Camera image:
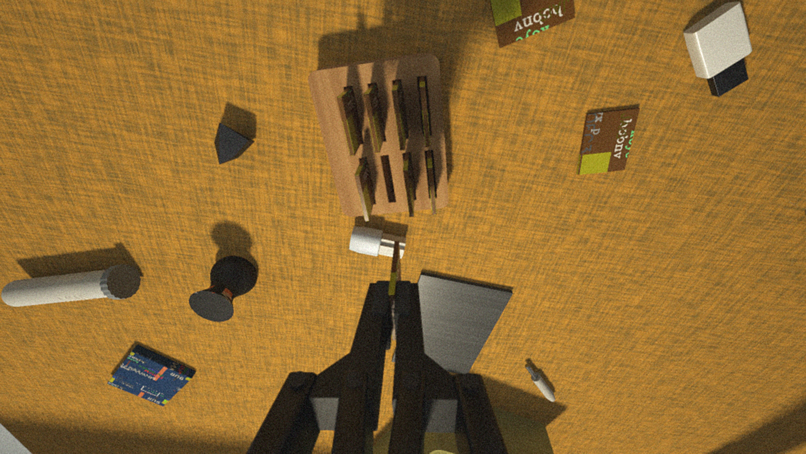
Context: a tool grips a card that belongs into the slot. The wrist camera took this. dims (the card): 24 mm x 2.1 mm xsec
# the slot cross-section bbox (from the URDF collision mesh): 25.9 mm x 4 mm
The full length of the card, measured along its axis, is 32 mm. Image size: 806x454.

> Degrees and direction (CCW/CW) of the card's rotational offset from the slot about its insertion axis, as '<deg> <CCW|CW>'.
6 CW
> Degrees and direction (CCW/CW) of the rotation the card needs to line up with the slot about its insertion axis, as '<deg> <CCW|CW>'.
6 CCW
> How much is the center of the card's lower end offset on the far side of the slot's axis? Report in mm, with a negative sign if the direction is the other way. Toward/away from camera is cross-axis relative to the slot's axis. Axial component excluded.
21.6
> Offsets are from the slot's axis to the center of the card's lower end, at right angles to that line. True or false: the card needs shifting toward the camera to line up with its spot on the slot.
True
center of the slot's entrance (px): (388, 179)
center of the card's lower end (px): (398, 263)
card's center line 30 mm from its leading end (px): (393, 314)
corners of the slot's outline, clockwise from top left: (380, 155), (388, 155), (396, 201), (388, 202)
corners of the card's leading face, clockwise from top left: (394, 240), (399, 240), (401, 283), (397, 283)
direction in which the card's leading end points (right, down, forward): [0.03, -0.53, 0.84]
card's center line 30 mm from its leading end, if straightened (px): (393, 314)
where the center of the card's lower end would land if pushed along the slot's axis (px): (402, 218)
